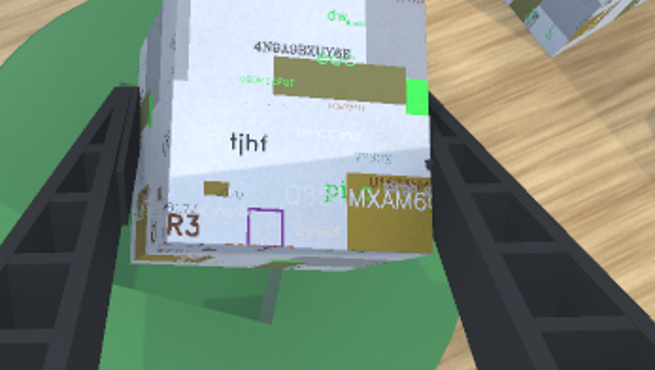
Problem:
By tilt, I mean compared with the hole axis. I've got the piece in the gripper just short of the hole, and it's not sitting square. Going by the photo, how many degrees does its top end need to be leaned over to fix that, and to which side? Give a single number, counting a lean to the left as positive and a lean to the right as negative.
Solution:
9°
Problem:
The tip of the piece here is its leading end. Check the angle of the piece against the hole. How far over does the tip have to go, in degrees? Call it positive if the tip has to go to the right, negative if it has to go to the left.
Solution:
+9°
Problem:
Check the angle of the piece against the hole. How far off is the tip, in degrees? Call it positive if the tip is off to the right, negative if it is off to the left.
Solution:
-9°
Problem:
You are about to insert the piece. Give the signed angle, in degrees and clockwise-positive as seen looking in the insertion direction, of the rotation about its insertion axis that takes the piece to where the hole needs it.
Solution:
+13°
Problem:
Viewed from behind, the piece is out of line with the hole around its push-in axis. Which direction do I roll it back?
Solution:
Clockwise
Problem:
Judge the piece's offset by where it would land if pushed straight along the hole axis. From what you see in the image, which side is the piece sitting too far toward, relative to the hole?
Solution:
The right
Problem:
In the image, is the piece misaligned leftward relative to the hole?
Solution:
No
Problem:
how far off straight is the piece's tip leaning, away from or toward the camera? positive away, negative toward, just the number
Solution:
+8°
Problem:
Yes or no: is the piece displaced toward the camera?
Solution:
No
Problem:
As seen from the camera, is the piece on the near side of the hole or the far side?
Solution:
far
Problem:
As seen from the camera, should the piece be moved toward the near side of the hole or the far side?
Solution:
near
